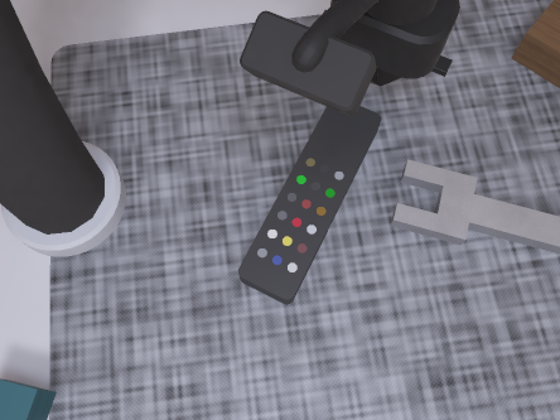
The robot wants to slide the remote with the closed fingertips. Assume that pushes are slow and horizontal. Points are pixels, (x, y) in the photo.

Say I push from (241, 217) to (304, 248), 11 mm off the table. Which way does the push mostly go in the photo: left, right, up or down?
right

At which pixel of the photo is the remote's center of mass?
(312, 195)

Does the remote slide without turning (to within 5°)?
No
